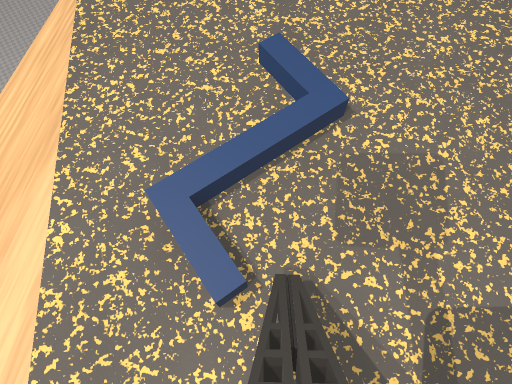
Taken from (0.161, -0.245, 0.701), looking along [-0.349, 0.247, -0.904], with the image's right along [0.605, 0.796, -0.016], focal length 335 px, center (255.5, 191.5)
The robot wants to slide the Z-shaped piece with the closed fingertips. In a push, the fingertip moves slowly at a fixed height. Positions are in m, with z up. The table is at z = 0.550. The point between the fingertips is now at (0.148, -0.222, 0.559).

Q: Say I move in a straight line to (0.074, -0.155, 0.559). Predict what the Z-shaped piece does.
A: It slides, and turns counterclockwise by about 15° (seen from above).

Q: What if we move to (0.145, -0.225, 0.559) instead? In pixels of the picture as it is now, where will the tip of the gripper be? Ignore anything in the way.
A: (276, 284)
